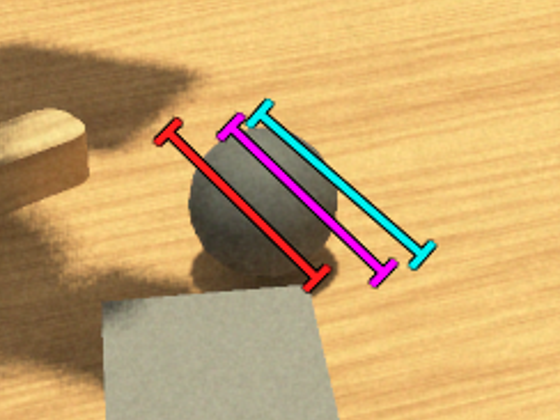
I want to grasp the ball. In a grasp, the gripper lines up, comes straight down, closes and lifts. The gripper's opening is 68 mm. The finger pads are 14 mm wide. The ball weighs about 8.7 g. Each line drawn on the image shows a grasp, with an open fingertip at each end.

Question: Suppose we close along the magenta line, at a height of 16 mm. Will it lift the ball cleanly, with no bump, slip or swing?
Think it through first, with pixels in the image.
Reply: Open fingertips: [230, 126] and [383, 272]
Way in: clear.
The fingers overlap it by 14 mm from their tips.
Width at the pads: 29 mm
Once gripped, the pads press on it about 10° from head-on.
Weight: about 8.7 g
Center of mass: [263, 202], 7 mm horizontally from the middle of where it's gripped
The pads can hold that.
Answer: Yes
